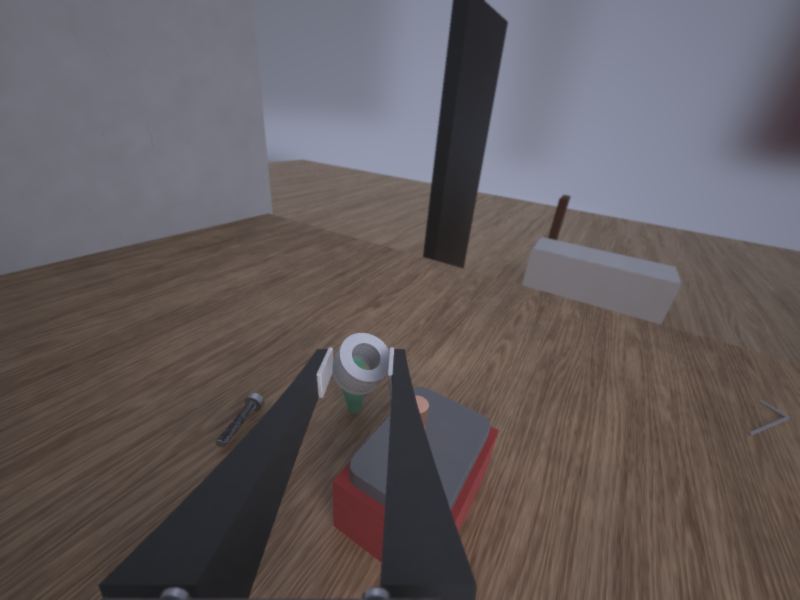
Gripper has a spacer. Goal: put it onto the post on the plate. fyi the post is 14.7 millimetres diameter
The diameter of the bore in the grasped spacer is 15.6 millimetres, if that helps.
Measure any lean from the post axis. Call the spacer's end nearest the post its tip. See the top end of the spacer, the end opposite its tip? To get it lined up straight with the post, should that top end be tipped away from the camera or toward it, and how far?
Away from the camera, 21 degrees.
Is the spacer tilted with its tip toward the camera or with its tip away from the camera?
It's tilted 21° with its tip away from the camera.
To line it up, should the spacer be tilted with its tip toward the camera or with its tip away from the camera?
Tilt it 21° with its tip toward the camera.
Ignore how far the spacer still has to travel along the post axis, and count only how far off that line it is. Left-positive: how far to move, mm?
-36.4 mm
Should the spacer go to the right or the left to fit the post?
It should go to the right.
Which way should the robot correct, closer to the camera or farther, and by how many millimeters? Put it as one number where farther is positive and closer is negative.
+9.3 mm
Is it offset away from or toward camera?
Toward
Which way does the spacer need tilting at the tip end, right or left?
Right
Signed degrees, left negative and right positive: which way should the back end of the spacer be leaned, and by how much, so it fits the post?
-20°
